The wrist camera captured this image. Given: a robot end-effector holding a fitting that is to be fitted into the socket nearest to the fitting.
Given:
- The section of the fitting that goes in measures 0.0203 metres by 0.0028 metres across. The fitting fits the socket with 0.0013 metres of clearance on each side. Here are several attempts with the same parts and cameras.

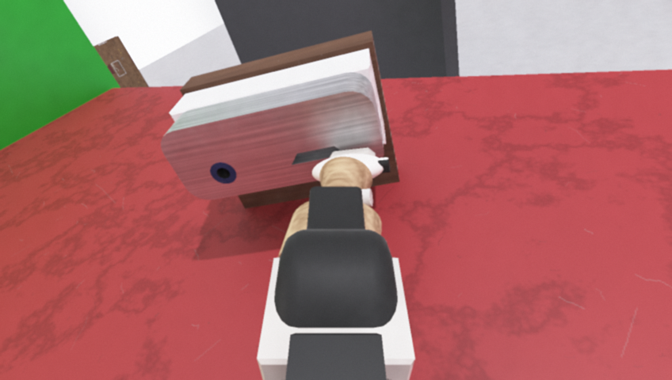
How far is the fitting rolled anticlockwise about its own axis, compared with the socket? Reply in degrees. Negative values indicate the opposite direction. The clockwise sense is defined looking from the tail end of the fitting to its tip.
-2.0
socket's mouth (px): [317, 154]
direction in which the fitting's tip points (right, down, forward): [0.15, -0.61, 0.78]
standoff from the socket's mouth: 2.3 mm

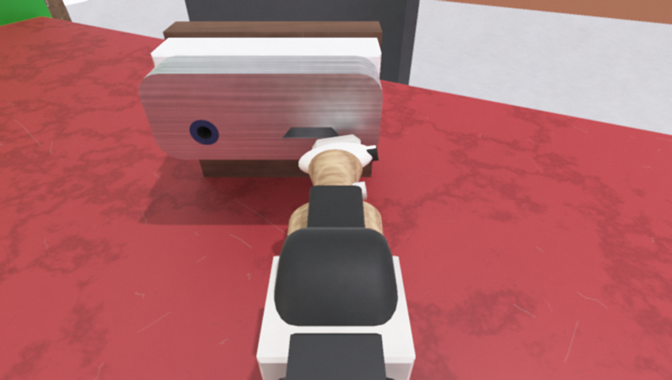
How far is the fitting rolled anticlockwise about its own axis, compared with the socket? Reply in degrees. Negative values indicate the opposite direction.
10.4
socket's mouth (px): [311, 132]
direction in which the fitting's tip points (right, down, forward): [0.00, -0.70, 0.71]
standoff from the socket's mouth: 3.5 mm

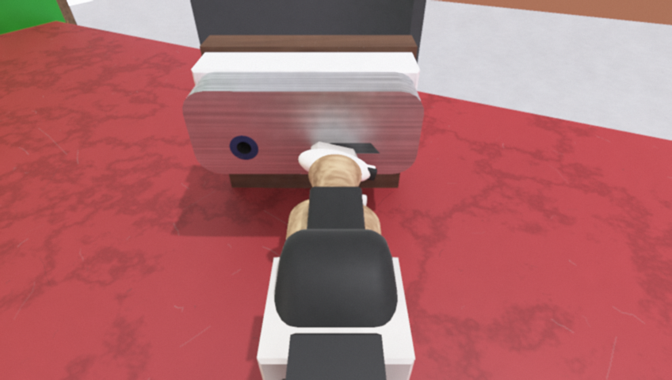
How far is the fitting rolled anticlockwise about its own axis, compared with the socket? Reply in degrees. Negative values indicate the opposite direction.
-14.5
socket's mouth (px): [350, 148]
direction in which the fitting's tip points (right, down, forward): [0.00, -0.65, 0.76]
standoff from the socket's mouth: 0.2 mm

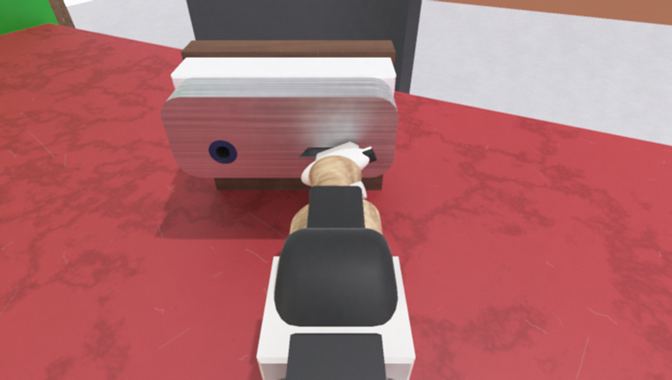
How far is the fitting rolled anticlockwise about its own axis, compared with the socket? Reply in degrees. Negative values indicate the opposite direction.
23.3
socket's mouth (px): [327, 152]
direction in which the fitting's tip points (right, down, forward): [0.00, -0.63, 0.78]
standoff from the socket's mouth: 1.1 mm

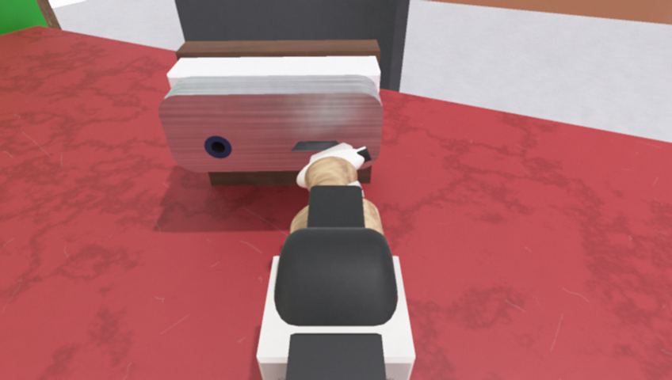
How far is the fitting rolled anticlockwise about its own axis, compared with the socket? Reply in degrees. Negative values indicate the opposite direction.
24.0
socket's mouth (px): [317, 145]
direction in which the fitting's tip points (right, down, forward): [-0.06, -0.62, 0.78]
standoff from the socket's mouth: 11.1 mm
